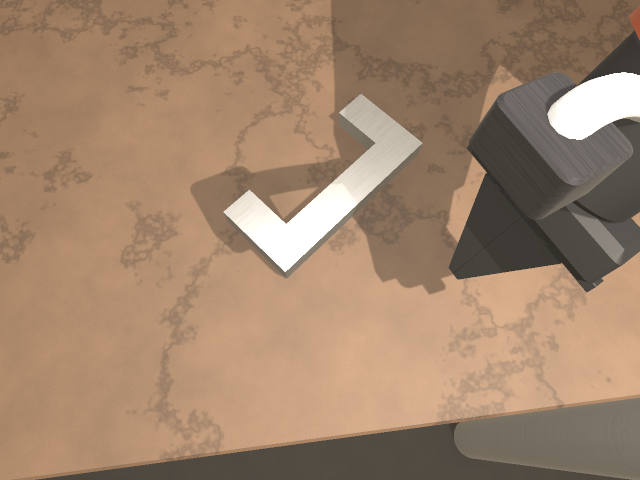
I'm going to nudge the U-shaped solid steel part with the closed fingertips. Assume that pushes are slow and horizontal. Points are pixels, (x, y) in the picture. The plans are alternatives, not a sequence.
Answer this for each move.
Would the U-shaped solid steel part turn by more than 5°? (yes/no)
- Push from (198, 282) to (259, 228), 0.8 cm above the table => no
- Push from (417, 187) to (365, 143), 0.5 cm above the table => yes
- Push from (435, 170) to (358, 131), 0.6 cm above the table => yes
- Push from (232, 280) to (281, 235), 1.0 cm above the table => no
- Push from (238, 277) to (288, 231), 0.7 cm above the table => no
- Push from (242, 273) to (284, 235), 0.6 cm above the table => no
